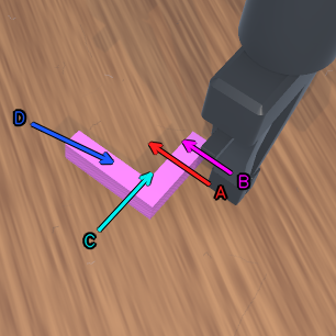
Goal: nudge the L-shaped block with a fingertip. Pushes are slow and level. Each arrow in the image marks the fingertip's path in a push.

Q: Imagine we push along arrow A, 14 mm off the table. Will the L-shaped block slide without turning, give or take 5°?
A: No.
